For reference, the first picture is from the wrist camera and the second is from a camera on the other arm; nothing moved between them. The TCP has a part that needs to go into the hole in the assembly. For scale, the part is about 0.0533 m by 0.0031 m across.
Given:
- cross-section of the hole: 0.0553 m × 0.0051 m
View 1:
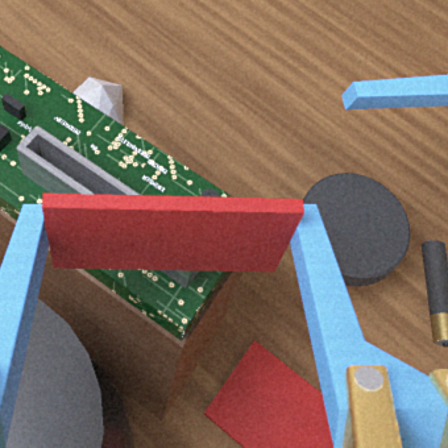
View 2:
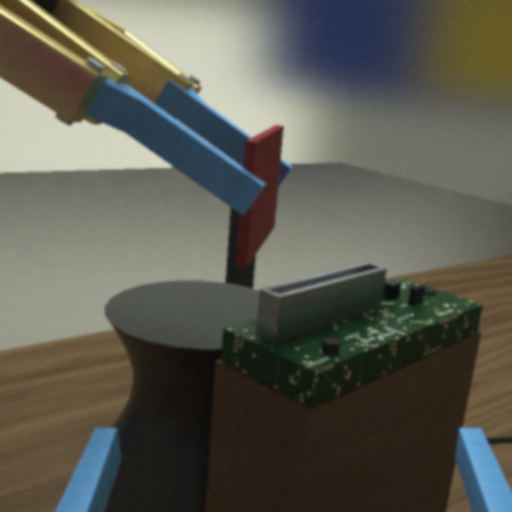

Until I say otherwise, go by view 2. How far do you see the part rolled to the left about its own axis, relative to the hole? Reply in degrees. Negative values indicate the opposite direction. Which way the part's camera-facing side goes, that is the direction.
-35
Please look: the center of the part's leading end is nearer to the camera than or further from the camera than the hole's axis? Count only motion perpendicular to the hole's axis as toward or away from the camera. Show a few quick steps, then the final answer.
View 2: lower end at (257, 245), hole at (328, 277)
View 1: lower end at (164, 264), hole at (110, 193)
Let g be the gap along the axis, d the offset away from view 2's camera, and s the offset to the right in view 2
s ≈ -24.8 mm
In view 2 it looks 7.7 mm out along the axis: 0.96 g + 0.3 d + 0.02 s = 7.7
In view 1 it looks 13.0 mm across the axis (right is positive): -1.0 d - 0.04 s = 13.0
Solving: g = 12.3 mm, d = -12.0 mm
Answer: nearer
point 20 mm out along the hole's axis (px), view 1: (109, 160)
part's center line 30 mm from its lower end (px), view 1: (172, 214)
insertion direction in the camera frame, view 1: [-0.06, 0.57, 0.82]
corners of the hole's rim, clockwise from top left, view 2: (267, 289), (369, 263), (380, 267), (279, 294)
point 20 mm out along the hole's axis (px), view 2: (335, 221)
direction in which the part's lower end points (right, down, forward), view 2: [-0.09, 0.94, 0.31]
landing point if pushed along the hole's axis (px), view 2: (254, 280)
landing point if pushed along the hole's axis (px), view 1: (162, 280)
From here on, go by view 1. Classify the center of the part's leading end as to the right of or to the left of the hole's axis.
right
